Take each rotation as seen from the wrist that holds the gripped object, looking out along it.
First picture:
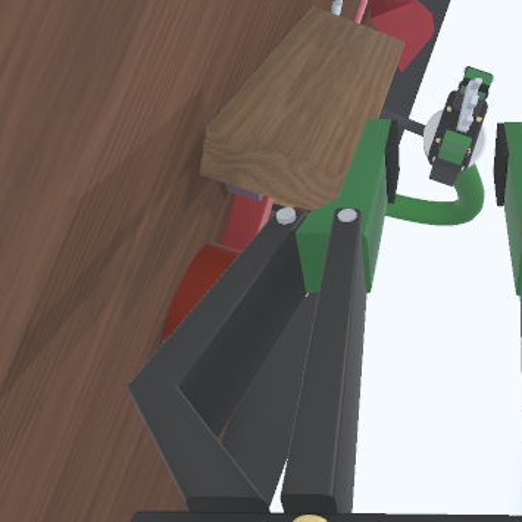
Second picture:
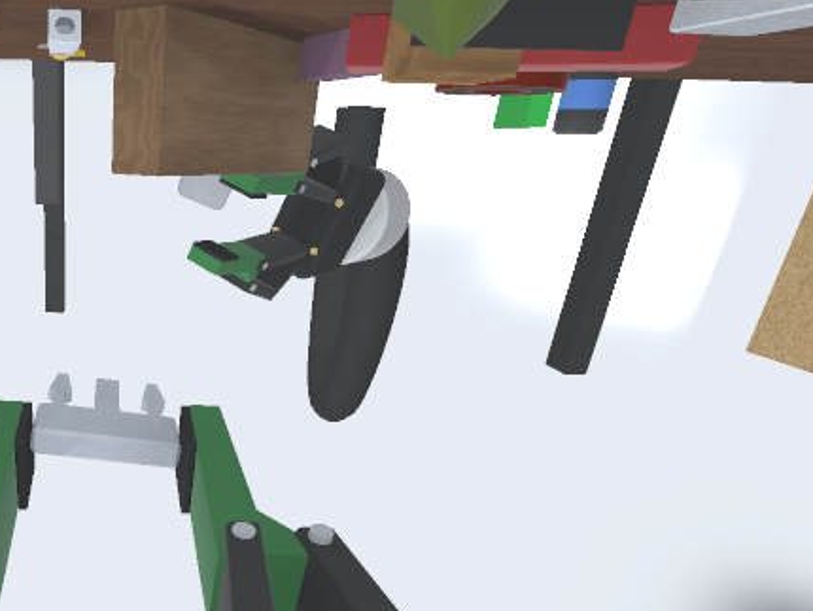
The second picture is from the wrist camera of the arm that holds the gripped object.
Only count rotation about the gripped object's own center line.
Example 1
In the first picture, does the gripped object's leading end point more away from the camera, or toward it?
Toward
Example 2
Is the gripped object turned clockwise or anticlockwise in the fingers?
Clockwise
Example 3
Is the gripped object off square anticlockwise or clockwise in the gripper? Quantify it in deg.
Clockwise, 6 deg
